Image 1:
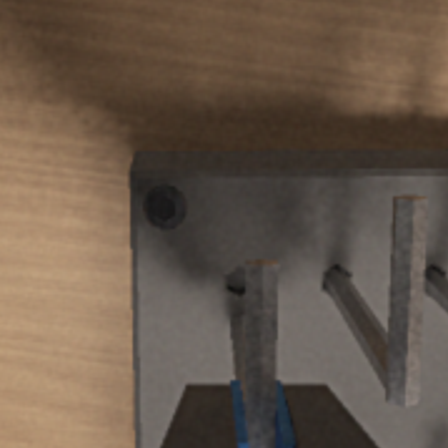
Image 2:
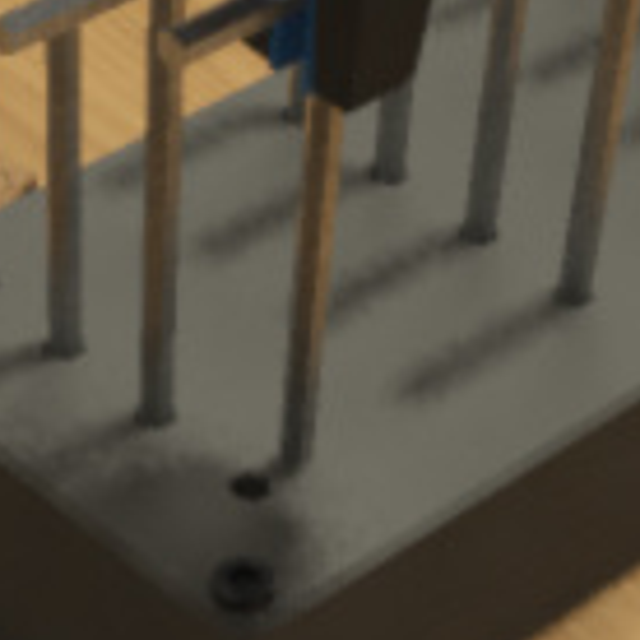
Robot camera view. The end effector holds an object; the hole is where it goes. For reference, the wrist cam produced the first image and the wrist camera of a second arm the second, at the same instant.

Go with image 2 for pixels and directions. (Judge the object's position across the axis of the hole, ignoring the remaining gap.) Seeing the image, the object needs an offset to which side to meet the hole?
The left
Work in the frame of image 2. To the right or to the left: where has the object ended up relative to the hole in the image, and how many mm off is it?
To the right, 4.6 mm
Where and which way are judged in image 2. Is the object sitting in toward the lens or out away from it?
out
